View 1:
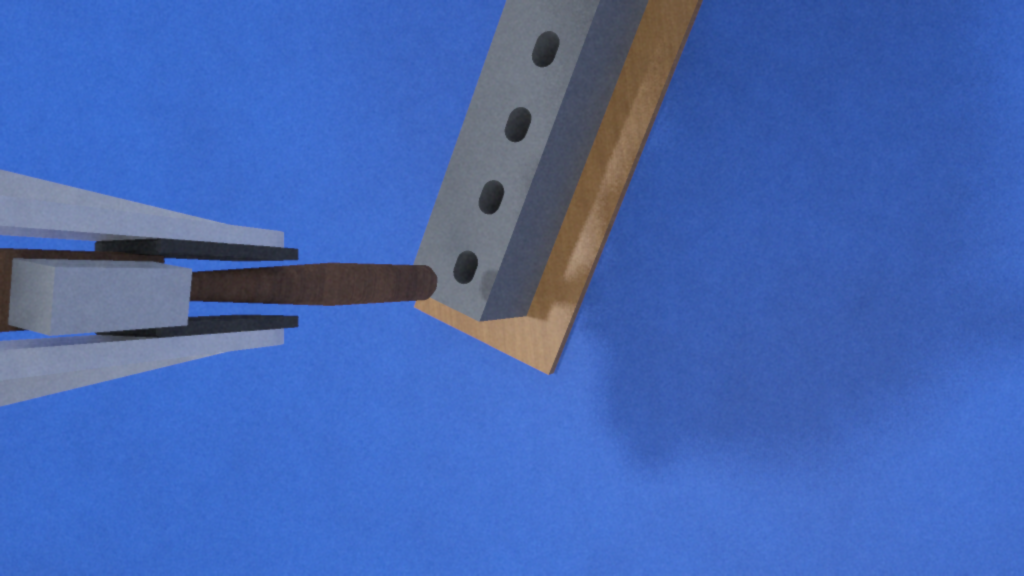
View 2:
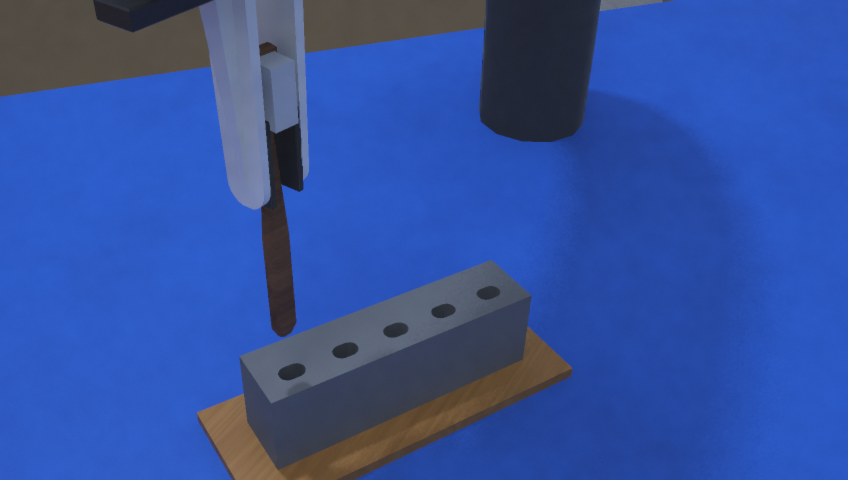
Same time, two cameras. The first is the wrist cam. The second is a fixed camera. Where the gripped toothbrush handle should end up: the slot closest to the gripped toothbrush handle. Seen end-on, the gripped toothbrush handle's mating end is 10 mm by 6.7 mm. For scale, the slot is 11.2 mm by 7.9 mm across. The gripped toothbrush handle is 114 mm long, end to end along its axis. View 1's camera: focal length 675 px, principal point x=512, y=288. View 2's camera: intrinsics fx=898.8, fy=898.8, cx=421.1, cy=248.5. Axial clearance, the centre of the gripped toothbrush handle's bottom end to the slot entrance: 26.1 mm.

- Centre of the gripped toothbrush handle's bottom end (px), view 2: x=284, y=332

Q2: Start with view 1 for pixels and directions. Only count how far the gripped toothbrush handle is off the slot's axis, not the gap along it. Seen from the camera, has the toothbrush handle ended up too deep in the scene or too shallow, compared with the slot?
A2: Too shallow

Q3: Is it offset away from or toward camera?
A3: Toward
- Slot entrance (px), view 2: x=292, y=371
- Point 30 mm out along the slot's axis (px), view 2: x=287, y=314
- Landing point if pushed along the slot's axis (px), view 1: x=472, y=282

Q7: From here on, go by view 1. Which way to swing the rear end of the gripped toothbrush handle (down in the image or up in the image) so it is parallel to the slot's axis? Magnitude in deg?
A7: Up, 1°
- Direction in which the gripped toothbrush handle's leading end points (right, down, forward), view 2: [-0.02, 0.80, 0.60]

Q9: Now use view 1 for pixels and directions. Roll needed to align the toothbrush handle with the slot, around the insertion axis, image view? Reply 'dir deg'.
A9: cw 15
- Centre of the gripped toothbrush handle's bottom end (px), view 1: x=431, y=282
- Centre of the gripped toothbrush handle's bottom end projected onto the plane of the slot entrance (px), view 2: x=288, y=381
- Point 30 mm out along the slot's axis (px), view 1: x=415, y=265
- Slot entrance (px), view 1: x=465, y=267

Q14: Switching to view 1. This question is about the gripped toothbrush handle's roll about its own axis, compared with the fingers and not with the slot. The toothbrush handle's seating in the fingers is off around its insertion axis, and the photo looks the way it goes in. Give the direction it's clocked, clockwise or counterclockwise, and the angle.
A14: clockwise, 8°

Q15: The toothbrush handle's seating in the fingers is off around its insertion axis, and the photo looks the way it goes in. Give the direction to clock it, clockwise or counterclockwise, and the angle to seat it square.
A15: counterclockwise, 8°

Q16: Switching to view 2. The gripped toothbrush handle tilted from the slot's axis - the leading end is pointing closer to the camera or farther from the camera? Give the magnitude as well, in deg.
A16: 0°
